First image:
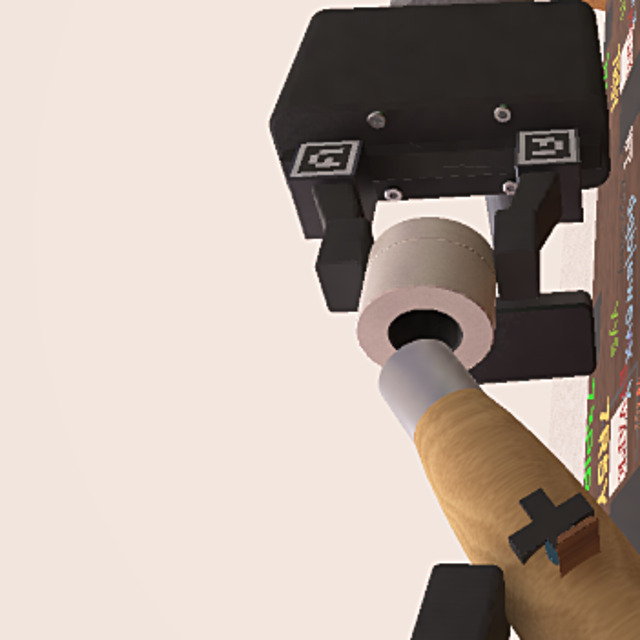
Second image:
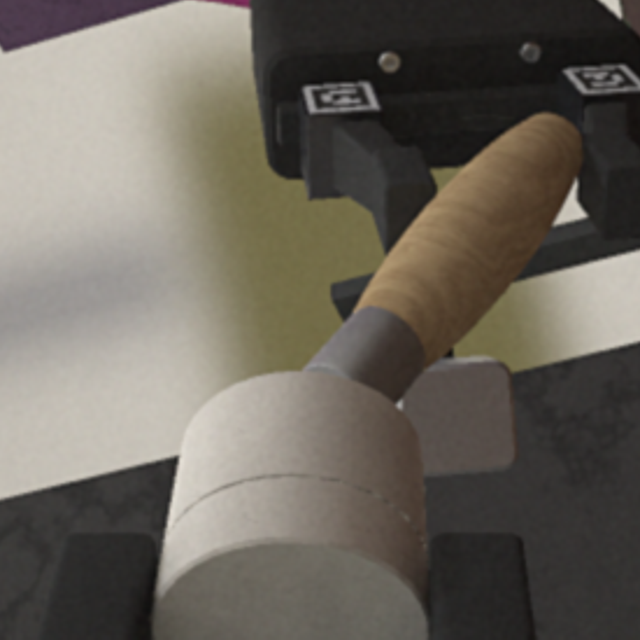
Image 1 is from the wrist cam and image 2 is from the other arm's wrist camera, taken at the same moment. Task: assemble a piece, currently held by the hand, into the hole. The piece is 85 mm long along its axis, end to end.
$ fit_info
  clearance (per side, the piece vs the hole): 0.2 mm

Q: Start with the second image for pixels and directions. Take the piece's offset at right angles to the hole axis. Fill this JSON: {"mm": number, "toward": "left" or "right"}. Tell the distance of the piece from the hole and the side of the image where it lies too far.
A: {"mm": 4, "toward": "right"}
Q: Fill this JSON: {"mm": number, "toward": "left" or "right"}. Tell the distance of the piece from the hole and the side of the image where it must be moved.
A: {"mm": 4, "toward": "left"}
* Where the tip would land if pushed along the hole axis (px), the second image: (331, 560)
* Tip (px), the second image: (336, 403)
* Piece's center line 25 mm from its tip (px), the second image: (414, 310)
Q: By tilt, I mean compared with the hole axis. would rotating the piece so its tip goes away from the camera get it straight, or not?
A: no
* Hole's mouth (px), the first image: (425, 334)
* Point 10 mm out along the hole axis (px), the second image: (306, 399)
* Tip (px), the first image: (414, 369)
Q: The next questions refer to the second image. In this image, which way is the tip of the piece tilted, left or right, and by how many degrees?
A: Left, 31 degrees
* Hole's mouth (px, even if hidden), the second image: (302, 458)
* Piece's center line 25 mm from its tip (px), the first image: (479, 457)
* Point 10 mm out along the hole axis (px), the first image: (421, 368)
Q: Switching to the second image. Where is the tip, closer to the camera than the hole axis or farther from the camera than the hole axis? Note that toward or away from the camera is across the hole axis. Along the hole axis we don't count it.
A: Farther
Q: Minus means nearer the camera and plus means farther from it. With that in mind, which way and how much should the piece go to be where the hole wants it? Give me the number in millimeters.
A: -19 mm
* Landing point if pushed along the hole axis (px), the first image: (427, 270)
